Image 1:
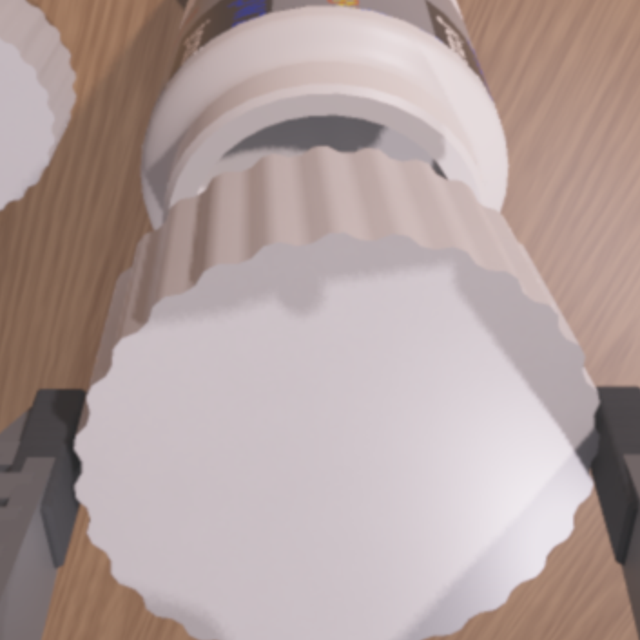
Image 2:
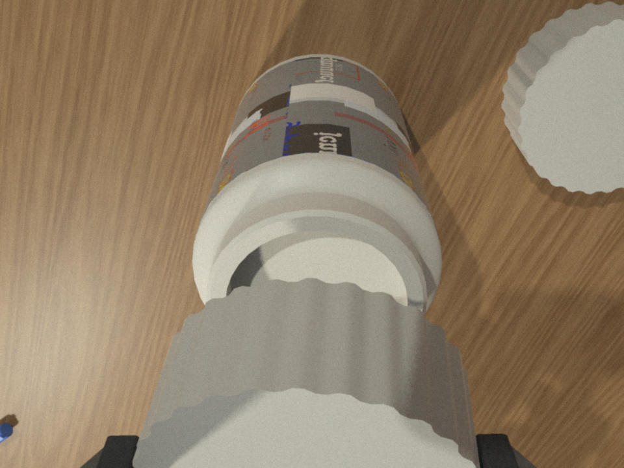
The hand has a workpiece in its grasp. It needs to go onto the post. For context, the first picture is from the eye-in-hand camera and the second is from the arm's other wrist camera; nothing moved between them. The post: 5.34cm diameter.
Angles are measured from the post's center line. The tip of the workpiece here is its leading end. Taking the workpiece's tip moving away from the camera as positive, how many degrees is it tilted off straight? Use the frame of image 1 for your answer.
7.5°

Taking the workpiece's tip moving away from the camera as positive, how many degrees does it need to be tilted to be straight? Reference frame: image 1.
-7.5°

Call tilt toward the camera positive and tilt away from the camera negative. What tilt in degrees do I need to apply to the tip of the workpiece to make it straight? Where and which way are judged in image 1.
+7.5°

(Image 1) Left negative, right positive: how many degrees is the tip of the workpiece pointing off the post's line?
-3.9°

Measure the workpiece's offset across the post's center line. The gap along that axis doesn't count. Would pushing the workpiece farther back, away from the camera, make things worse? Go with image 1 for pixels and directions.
Yes
